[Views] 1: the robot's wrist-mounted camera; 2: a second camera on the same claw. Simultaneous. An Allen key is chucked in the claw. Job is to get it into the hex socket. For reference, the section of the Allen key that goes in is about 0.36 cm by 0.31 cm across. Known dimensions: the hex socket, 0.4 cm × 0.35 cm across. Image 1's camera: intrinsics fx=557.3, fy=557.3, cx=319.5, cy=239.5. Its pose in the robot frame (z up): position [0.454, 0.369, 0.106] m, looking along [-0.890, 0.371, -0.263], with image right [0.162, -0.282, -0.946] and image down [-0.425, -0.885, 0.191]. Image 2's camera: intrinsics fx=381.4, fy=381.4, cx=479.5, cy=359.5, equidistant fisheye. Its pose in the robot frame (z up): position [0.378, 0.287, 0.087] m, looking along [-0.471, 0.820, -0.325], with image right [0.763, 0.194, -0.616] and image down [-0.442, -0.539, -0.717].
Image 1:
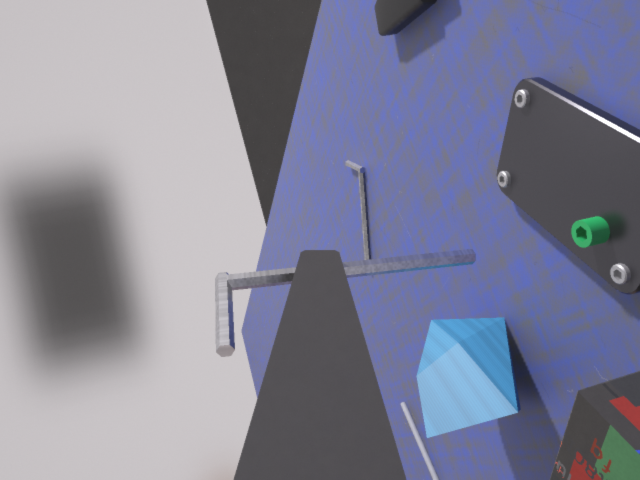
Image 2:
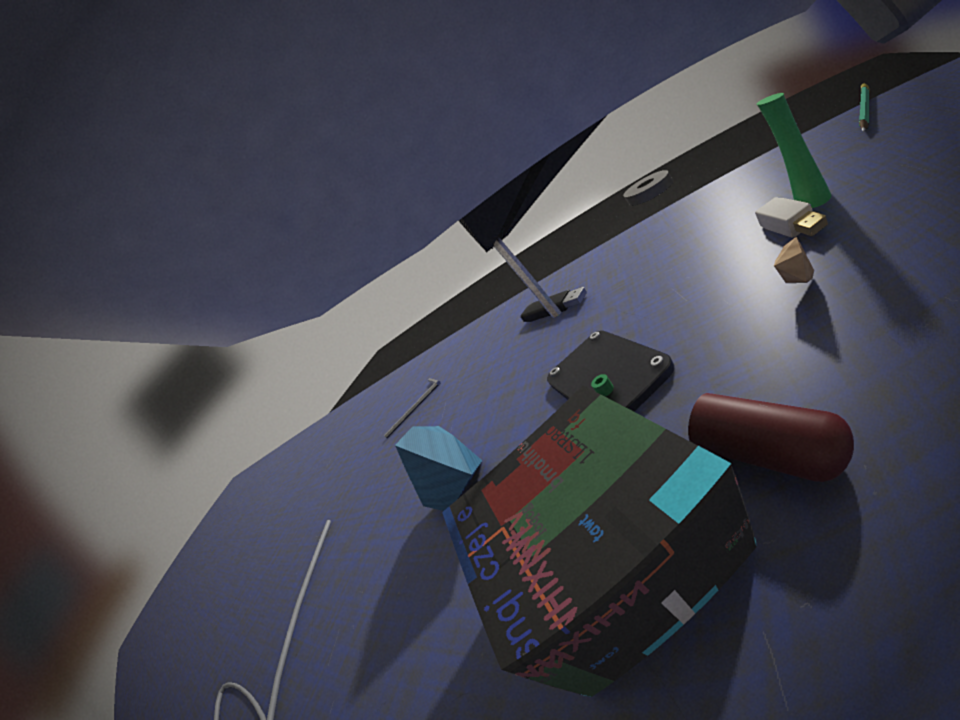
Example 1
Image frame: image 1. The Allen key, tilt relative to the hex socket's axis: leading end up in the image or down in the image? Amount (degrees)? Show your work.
Leading end at [473, 256]
50 mm back along its center line: [253, 279]
If it were straight, that would be at [259, 305]
The difference has a component of 26.6 px up in the image
At about 4.76 px/mm, that's 26.6 / 4.76 = 5.6 mm
Its rear end leans asin(5.6 / 50) = 6° that way, so its leading end points down in the image
Answer: Down, 6°
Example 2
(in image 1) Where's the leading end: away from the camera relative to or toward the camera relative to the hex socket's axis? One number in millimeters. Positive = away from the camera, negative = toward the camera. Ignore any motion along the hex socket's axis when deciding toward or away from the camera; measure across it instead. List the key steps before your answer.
Image 1: leading end at [473, 256], hex socket at [581, 234]
Image 2: leading end at [557, 315], hex socket at [599, 380]
Let g be the gap along the axis, d the offset away from image 1's camera, and s the offset downward in image 1
s ≈ -0.5 mm
In image 1 it looks 22.9 mm out along the axis: 0.77 g + 0.64 d = 22.9
In image 2 it looks 1.2 mm across the axis (right is positive): -0.83 d - 0.55 s = 1.2
Solving: g = 30.7 mm, d = -1.1 mm
Answer: -1.1
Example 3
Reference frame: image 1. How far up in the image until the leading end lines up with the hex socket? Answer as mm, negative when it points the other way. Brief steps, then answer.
Leading end at [473, 256], hex socket at [581, 234]
Gap along the axis ≈ 30.8 mm
Pushed straight in, it lands at [583, 231]
Its miss has a component of 2.2 px up in the image
Scale that way ≈ 4.13 px/mm
Offset = 2.2 / 4.13 = 0.5 mm
Answer: -0.5
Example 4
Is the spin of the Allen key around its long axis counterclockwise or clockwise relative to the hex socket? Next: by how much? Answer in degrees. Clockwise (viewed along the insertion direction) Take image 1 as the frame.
0°
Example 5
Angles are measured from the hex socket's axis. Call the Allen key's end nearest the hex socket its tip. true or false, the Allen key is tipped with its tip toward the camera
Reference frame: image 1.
true
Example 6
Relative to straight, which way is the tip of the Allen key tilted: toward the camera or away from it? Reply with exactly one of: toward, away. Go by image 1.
toward
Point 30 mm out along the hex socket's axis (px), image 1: [474, 258]
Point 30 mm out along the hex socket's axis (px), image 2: [555, 318]
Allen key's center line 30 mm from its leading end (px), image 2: [499, 246]
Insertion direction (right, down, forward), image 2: [0.62, 0.72, 0.33]
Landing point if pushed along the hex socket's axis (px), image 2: [601, 379]
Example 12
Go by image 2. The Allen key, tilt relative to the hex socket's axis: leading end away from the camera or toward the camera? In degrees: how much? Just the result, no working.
Toward, 10°
